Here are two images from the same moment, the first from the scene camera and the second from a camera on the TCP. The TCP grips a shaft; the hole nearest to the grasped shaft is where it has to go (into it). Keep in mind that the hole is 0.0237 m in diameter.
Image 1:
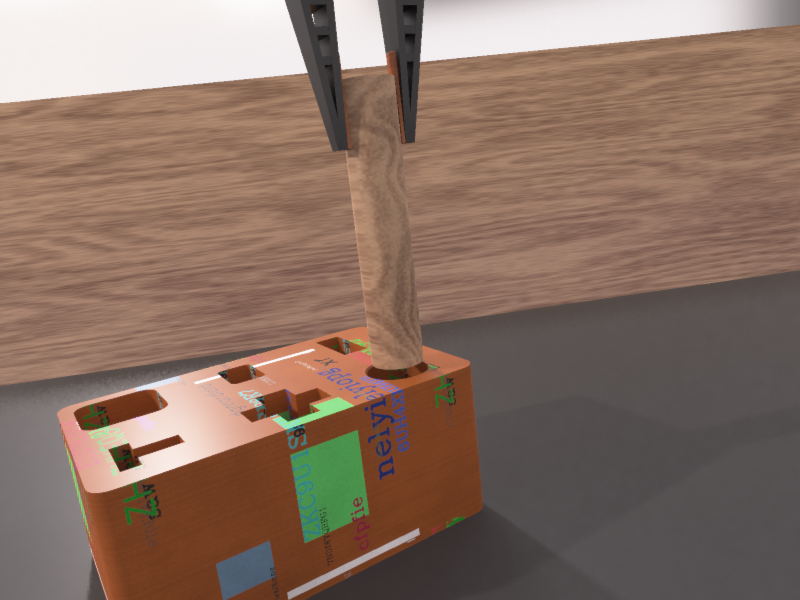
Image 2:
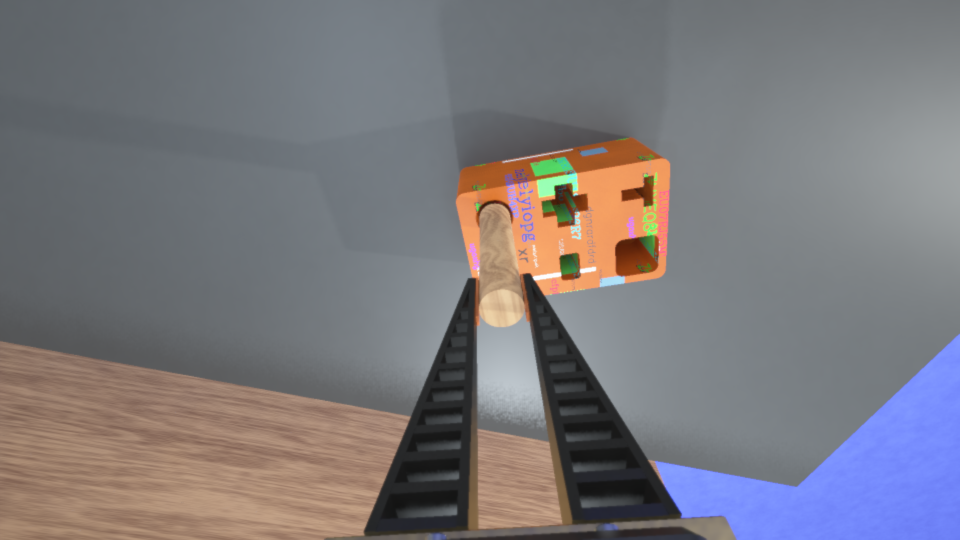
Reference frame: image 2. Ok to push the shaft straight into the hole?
Yes. It's lined up and straight, so slide it straight in.
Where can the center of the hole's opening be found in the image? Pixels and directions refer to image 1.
[397, 368]
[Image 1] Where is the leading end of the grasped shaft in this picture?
[397, 360]
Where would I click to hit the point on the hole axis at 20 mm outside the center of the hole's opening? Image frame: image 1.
[391, 317]
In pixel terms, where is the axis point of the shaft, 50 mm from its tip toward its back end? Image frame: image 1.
[382, 229]
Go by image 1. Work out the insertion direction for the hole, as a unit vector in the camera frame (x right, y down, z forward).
[0.11, 0.97, 0.23]
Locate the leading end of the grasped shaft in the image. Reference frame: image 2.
[494, 218]
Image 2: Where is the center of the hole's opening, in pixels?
[494, 217]
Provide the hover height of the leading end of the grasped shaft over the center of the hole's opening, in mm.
3.3 mm
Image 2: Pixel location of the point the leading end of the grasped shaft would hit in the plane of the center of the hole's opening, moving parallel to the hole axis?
[494, 216]
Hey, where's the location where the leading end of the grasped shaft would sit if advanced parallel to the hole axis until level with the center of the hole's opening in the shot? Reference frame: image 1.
[398, 368]
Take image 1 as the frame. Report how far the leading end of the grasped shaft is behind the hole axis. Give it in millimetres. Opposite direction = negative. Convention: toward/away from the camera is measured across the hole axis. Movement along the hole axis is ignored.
-0.9
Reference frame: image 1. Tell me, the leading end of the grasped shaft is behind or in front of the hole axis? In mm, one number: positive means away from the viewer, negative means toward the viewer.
-0.9
